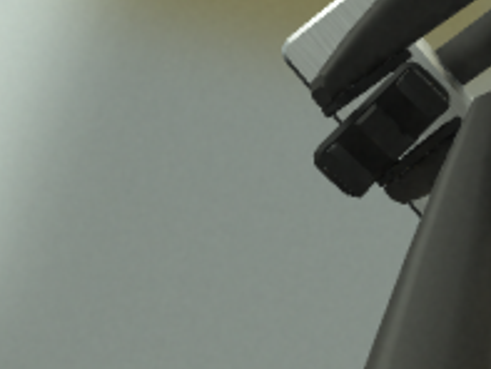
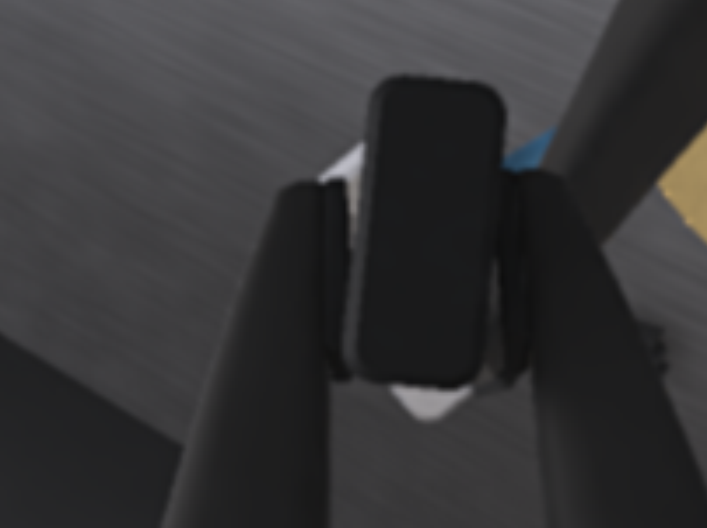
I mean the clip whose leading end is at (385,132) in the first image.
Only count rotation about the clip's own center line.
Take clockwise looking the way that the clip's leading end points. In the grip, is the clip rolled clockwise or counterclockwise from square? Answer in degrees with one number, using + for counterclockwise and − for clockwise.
-9
